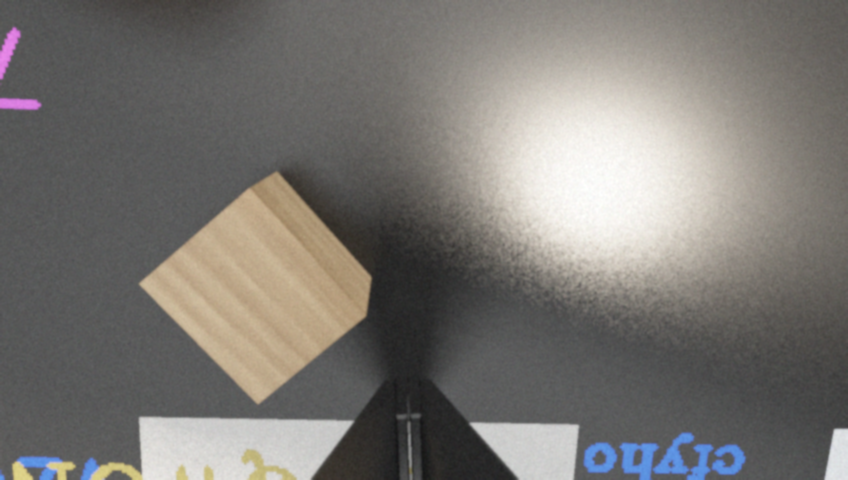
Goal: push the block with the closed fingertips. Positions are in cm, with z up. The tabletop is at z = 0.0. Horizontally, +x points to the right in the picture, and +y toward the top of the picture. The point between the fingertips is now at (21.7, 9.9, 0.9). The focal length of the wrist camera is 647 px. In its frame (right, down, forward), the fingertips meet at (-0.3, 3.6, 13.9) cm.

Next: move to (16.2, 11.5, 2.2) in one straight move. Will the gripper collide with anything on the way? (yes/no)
yes

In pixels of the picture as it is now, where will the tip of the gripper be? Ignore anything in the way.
(116, 365)

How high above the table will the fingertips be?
2.2 cm
